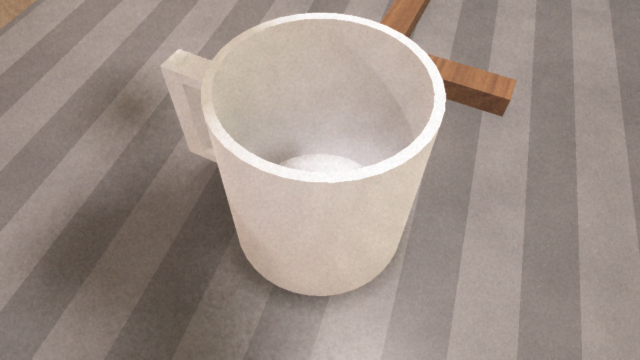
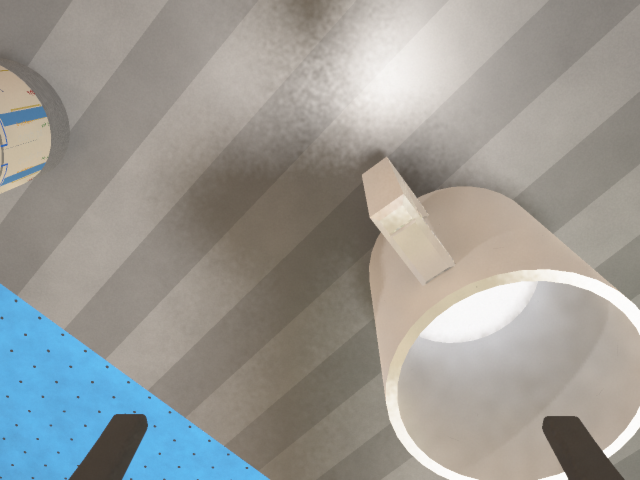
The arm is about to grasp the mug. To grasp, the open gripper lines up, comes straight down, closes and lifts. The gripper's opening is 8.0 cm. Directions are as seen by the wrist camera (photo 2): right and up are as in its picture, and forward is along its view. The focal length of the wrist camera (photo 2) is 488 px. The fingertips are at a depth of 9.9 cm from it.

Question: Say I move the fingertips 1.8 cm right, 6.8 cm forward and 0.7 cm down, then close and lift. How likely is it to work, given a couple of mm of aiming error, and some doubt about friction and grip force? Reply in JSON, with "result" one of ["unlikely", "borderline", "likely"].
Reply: {"result": "likely"}

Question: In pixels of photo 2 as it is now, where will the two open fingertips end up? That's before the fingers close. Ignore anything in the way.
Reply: [268, 368] and [503, 368]

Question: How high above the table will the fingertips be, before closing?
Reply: 6.9 cm

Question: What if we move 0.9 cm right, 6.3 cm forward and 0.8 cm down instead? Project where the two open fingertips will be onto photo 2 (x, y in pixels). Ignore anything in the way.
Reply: [240, 375] and [482, 375]
